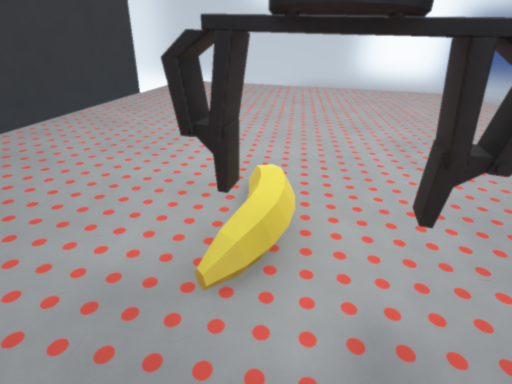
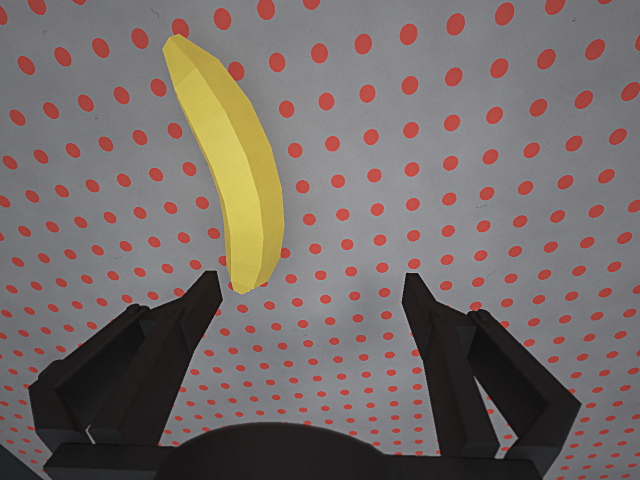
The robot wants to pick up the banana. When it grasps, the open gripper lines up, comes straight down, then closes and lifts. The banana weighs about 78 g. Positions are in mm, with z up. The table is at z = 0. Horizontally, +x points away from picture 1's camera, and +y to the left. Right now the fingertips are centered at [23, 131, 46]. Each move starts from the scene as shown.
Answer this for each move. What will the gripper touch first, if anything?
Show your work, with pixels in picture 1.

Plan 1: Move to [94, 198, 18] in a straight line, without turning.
Path of the gripper's tip: [317, 199] to [207, 185]
Height above the table: 46 mm to 18 mm
After 81 mm, a finger hits the banana at [287, 196].
Answer: The banana

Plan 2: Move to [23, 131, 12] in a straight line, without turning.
Path of the gripper's tip: [317, 199] to [310, 253]
Height above the table: 46 mm to 12 mm
After 19 mm, a finger hits the banana at [233, 215].
Answer: The banana
